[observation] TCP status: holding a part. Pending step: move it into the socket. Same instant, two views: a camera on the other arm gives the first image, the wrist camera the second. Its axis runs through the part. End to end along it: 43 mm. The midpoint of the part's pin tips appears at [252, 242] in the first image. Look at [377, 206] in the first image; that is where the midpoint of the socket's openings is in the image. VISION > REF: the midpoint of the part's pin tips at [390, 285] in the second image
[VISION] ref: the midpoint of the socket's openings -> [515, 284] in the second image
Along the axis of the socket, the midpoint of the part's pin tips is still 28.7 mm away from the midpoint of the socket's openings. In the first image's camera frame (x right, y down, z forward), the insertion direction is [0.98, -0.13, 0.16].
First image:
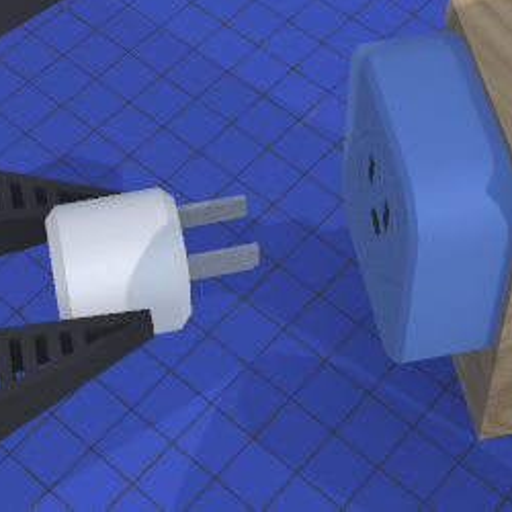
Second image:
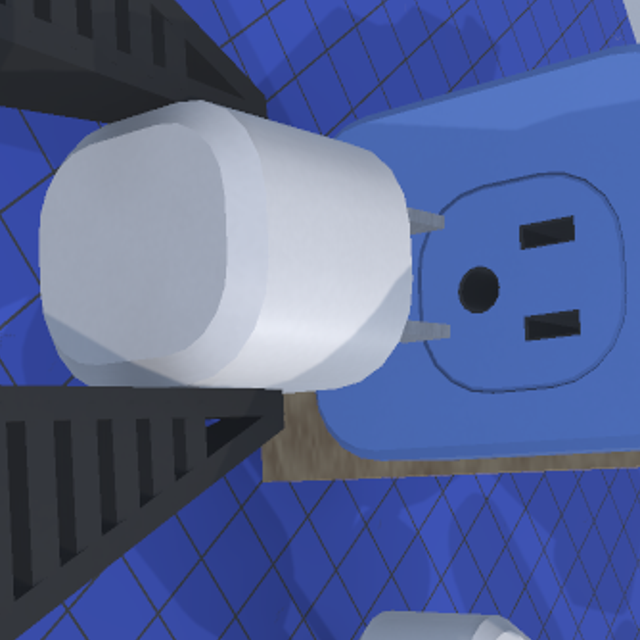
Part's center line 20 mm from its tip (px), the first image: [161, 259]
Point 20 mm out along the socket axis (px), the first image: [288, 220]
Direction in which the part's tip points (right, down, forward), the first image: [0.97, -0.15, 0.18]
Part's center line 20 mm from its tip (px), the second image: [284, 270]
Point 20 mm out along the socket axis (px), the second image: [438, 267]
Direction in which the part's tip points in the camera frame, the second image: [0.64, 0.02, 0.77]
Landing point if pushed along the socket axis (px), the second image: [507, 307]
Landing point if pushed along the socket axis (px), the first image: [380, 221]
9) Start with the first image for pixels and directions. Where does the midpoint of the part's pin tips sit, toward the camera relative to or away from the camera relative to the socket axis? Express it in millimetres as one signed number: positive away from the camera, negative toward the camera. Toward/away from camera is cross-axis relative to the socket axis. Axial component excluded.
-0.6
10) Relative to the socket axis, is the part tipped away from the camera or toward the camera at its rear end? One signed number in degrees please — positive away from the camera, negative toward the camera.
-1
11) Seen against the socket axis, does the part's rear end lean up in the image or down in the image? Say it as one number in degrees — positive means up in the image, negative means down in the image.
-1
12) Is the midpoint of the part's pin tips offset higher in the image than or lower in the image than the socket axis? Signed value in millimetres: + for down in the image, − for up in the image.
3.4
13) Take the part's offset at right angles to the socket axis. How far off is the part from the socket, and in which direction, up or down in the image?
3.4 mm down
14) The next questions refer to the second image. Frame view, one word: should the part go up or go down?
up
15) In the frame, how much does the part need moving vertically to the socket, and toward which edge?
3.4 mm, toward the top edge
